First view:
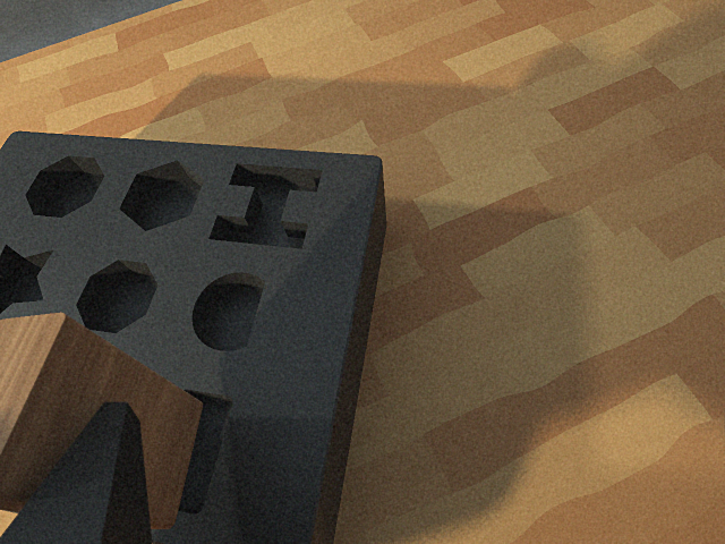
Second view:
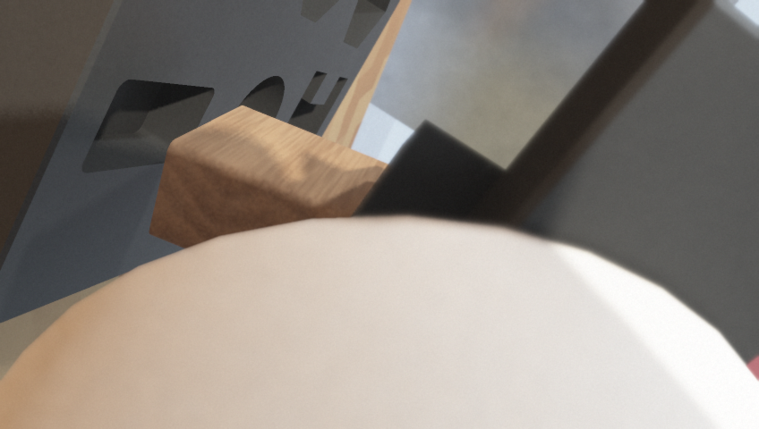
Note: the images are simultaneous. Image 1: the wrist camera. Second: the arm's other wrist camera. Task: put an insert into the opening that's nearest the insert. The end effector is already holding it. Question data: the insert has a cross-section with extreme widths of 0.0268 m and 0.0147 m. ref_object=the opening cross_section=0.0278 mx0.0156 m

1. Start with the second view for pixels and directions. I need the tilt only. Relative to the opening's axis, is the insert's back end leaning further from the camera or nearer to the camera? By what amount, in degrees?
3 degrees further
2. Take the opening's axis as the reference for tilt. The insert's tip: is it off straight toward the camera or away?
Toward, by 3°.
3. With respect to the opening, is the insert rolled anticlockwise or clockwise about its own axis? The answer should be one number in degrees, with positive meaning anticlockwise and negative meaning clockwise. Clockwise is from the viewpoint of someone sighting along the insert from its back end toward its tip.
9
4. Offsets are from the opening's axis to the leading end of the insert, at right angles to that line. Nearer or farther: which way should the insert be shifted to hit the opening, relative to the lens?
Farther
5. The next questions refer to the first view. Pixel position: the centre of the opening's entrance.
(189, 447)
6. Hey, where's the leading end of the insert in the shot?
(161, 460)
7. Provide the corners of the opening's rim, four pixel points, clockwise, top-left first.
(180, 388), (234, 397), (200, 515), (140, 503)
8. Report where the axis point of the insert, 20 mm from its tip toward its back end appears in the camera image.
(98, 436)
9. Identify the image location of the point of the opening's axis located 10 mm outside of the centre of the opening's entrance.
(171, 443)
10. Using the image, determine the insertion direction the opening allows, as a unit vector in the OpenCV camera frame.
[0.09, 0.45, 0.89]
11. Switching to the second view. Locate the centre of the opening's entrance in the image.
(155, 126)
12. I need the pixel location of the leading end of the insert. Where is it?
(201, 164)
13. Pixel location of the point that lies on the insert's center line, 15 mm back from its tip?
(291, 200)
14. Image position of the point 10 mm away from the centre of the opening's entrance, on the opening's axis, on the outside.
(205, 159)
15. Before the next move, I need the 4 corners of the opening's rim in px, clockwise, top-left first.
(122, 78), (217, 88), (180, 161), (77, 174)
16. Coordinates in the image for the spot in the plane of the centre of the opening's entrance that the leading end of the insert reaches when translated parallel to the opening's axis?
(142, 124)
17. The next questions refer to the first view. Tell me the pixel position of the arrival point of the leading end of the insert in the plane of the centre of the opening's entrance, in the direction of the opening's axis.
(183, 464)
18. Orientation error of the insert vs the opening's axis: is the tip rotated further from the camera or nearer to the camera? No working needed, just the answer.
nearer
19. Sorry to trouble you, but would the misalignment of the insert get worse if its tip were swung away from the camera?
No
